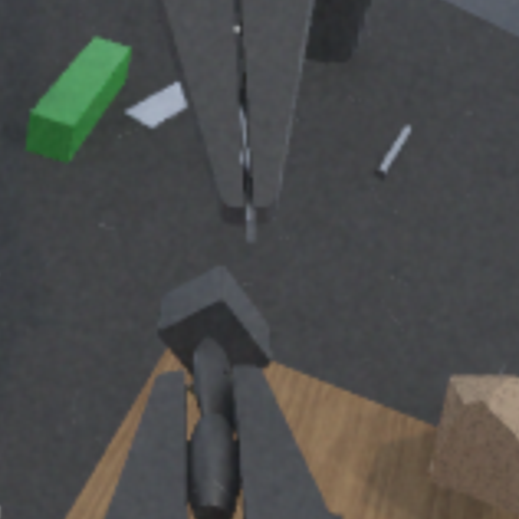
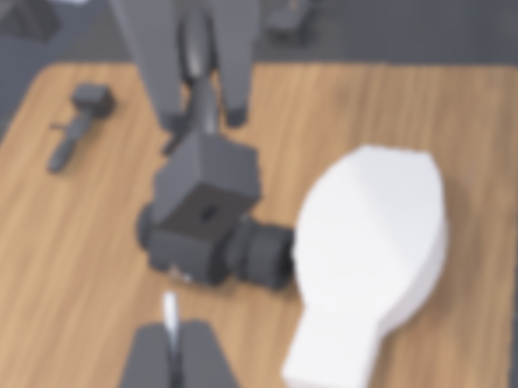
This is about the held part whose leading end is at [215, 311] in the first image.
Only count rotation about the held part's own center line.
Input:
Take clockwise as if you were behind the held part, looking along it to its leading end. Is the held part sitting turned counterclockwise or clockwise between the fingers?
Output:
Counterclockwise
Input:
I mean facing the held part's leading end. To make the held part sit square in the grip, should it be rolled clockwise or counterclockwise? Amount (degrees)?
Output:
Counterclockwise, 30.5 deg
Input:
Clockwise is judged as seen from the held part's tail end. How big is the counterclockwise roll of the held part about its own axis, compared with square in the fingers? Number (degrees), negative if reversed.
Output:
30.5
